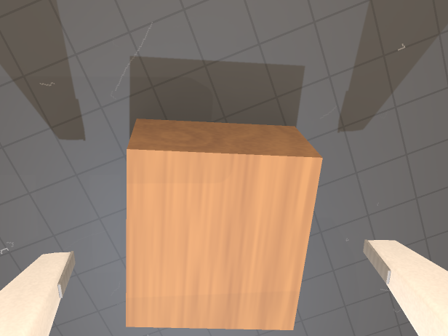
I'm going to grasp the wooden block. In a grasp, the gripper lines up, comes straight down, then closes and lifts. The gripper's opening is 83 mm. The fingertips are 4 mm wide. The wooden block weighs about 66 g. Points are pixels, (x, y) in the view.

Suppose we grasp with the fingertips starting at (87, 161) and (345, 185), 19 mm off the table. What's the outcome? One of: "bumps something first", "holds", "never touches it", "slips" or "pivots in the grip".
holds
